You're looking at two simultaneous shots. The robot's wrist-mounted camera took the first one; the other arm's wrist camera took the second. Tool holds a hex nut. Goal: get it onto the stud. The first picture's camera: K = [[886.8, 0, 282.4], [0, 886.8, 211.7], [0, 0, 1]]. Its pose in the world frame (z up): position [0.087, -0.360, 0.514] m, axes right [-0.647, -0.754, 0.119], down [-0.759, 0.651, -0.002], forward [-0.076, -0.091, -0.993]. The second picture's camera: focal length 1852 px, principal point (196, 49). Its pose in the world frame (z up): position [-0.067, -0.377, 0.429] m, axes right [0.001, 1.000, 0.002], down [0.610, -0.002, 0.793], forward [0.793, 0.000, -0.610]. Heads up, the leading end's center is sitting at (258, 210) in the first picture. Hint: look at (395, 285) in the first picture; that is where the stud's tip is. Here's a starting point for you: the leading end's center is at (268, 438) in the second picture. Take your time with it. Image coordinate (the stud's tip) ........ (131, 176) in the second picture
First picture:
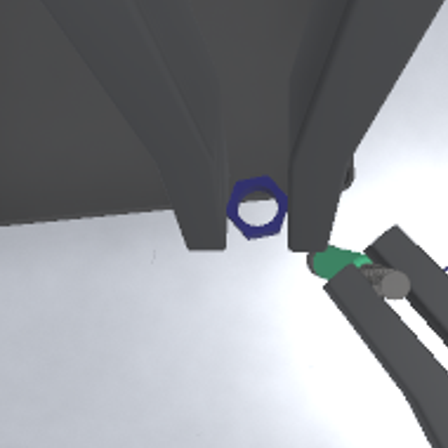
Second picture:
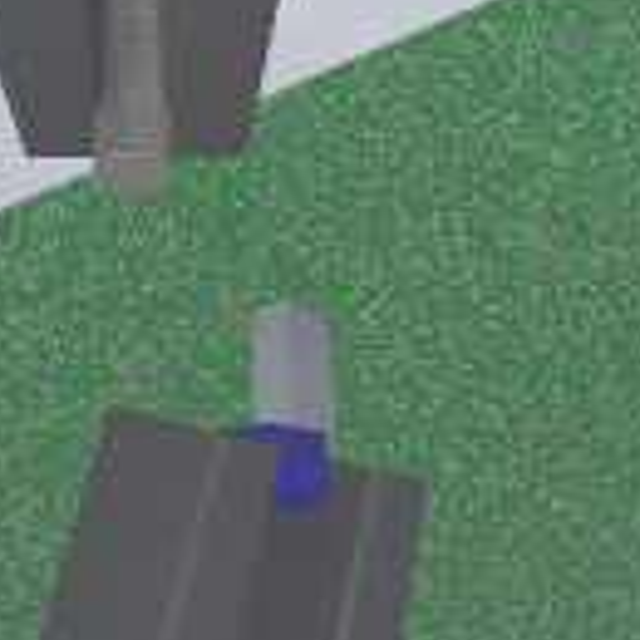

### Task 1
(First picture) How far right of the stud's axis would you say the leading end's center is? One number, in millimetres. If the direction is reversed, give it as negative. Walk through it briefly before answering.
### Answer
Leading end at (258, 210), stud at (395, 285)
Gap along the axis ≈ 7.7 mm
Pushed straight on, it lands at (254, 210)
Its miss has a component of 141.5 px left
Scale that way ≈ 5.33 px/mm
Offset = 141.5 / 5.33 = 26.5 mm
=> -26.5
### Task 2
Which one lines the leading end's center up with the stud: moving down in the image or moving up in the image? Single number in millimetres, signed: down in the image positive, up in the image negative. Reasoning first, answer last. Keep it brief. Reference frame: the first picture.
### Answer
Leading end at (258, 210), stud at (395, 285)
Gap along the axis ≈ 7.7 mm
Pushed straight on, it lands at (254, 210)
Its miss has a component of 76.3 px up in the image
Scale that way ≈ 5.41 px/mm
Offset = 76.3 / 5.41 = 14.1 mm
=> 14.1
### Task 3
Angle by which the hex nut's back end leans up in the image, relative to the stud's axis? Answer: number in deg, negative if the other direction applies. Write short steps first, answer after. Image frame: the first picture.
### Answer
Leading end at (258, 210)
10 mm back along its center line: (256, 200)
If it were straight, that would be at (264, 211)
The difference has a component of 11.2 px up in the image
At about 6.13 px/mm, that's 11.2 / 6.13 = 1.8 mm
Its back end leans asin(1.8 / 10) = 10° that way, so its leading end points down in the image
=> 10
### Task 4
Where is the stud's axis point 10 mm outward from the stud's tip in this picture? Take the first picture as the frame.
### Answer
(410, 291)
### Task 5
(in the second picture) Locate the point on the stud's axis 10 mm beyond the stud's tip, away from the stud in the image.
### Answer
(128, 290)
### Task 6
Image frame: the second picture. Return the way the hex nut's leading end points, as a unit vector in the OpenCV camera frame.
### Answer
[0.02, -0.90, 0.43]
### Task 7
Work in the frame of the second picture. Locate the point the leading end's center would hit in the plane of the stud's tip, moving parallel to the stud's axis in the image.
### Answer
(266, 357)
